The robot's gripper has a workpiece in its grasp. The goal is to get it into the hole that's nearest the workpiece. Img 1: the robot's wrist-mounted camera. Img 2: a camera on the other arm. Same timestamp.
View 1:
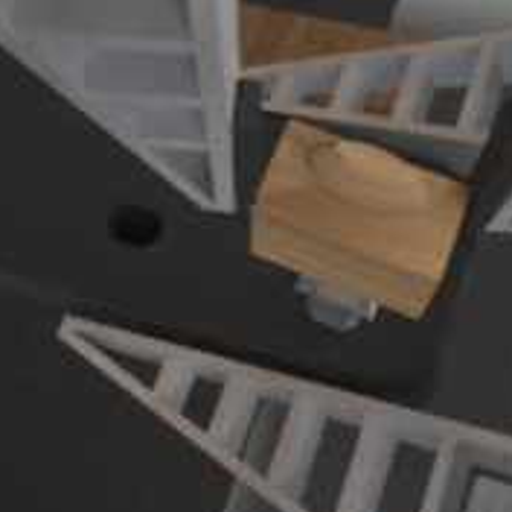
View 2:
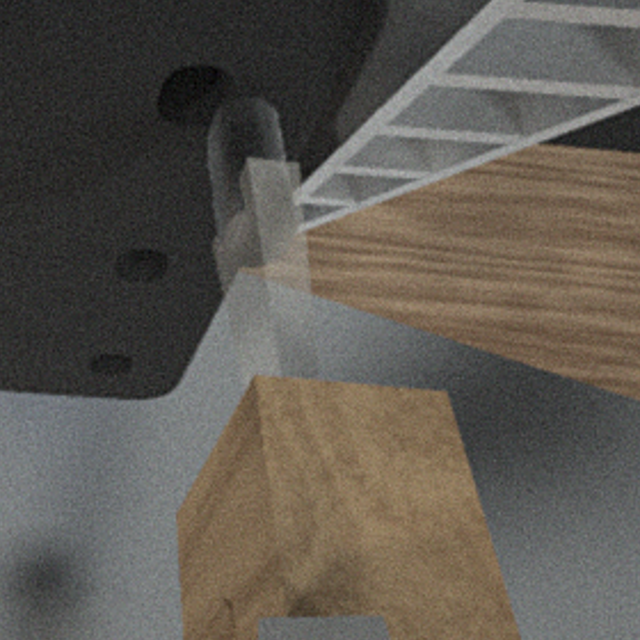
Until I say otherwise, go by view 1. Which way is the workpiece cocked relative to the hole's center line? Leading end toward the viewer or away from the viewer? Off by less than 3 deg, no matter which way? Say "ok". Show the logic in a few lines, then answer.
Leading end at (333, 307)
50 mm back along its center line: (368, 176)
If it were straight, that would be at (294, 153)
The difference has a component of 37.5 px toward the viewer
At about 9.51 px/mm, that's 37.5 / 9.51 = 3.9 mm
Its rear end leans asin(3.9 / 50) = 4° that way, so its leading end points away from the viewer
Answer: Away
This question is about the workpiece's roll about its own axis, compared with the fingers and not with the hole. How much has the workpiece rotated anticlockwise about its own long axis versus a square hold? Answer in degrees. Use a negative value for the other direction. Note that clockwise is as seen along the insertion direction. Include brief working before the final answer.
Across its leading end, its midline runs from (308, 297) to (359, 318)
Square in the fingers, that would run from (306, 305) to (361, 309)
So it's rolled about 18° clockwise
Answer: -18
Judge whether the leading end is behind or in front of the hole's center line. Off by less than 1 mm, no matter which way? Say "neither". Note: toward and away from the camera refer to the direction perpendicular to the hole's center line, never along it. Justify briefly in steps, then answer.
View 1: leading end at (333, 307), hole at (342, 288)
View 2: leading end at (240, 127), hole at (194, 97)
Let g be the gap along the axis, d the offset away from view 1's camera, and s the offset to the right in view 1
s ≈ -1.8 mm
In view 1 it looks -2.2 mm out along the axis: 0.31 g + 0.95 d + 0.02 s = -2.2
In view 2 it looks 2.8 mm out along the axis: 0.79 g + 0.2 d - 0.58 s = 2.8
Solving: g = 3.1 mm, d = -3.3 mm
Answer: In front
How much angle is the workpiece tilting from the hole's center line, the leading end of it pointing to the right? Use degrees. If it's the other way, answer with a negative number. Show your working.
Leading end at (333, 307)
50 mm back along its center line: (368, 176)
If it were straight, that would be at (294, 153)
The difference has a component of 66.6 px to the right
At about 10.39 px/mm, that's 66.6 / 10.39 = 6.4 mm
Its rear end leans asin(6.4 / 50) = 7° that way, so its leading end points to the left
Answer: -7
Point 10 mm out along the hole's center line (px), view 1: (337, 265)
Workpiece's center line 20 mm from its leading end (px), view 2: (273, 335)
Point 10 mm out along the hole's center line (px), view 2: (200, 196)
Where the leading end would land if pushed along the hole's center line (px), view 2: (238, 99)
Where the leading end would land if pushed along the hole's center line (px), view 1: (335, 314)
